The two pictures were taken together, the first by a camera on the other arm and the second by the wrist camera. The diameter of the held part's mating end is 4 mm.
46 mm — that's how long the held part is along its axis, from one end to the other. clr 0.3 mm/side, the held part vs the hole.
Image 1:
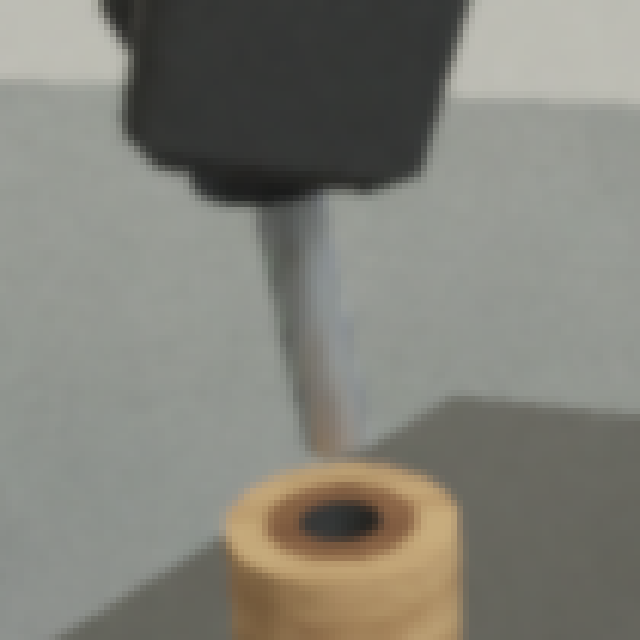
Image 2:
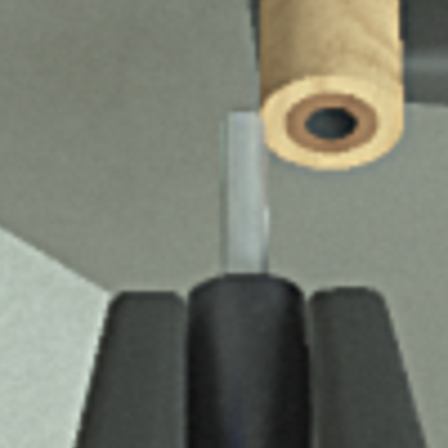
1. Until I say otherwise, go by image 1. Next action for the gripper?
Tilt the held part's rear end 8° right and 3° away from the camera, pivoting on its tip. Move the held part 7.9 mm towards the camera. Then slide it straight in.
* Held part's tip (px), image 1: (339, 446)
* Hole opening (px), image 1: (340, 521)
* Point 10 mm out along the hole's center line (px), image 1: (333, 357)
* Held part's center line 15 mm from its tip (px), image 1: (291, 212)
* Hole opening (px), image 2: (331, 123)
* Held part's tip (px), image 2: (242, 117)
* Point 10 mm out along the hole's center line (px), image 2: (333, 213)
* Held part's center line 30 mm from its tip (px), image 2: (248, 434)
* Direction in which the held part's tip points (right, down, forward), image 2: [0.01, -0.86, 0.51]
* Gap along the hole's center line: 0.3 mm
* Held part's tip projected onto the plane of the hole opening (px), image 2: (242, 115)
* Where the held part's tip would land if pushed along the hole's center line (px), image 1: (339, 450)

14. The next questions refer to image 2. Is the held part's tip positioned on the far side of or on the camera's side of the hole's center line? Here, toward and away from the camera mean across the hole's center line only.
Camera's side

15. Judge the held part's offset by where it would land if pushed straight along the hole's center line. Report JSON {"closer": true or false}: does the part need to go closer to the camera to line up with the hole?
{"closer": false}

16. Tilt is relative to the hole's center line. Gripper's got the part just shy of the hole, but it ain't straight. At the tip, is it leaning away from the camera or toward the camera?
Toward

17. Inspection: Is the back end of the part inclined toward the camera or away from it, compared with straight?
The back end is inclined 8° away from the camera.

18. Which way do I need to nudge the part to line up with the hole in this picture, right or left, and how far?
Right, 7.8 mm

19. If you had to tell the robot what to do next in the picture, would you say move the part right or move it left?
I'd say move it right.

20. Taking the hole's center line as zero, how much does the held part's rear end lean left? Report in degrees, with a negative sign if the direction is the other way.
-2
